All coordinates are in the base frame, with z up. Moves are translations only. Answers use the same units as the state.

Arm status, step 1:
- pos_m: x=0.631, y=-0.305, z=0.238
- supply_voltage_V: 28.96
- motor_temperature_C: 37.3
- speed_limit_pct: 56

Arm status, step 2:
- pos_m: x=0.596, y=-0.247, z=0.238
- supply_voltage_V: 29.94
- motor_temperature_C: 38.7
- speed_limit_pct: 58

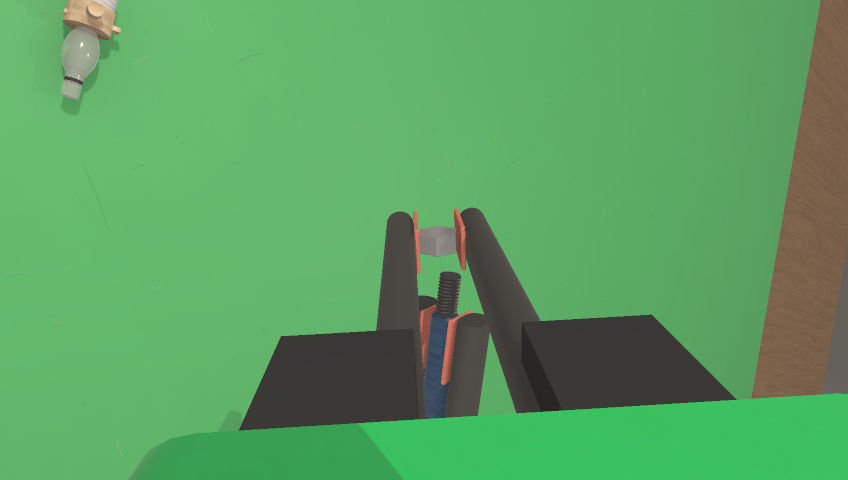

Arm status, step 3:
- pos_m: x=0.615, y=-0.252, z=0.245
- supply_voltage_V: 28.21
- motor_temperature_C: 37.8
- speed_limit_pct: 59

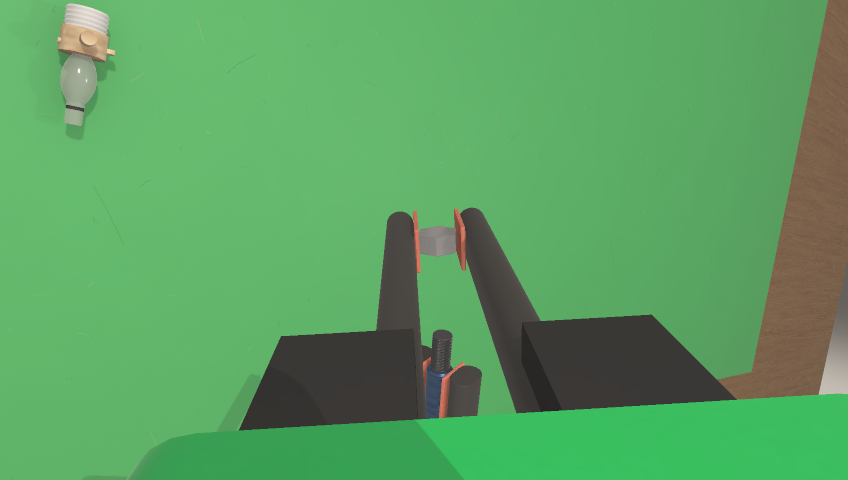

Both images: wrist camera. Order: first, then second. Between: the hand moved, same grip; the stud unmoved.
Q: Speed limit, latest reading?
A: 59%
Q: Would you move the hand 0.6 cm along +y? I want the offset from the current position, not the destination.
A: x=0.000, y=0.006, z=0.000
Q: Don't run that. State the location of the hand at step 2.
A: x=0.596, y=-0.247, z=0.238
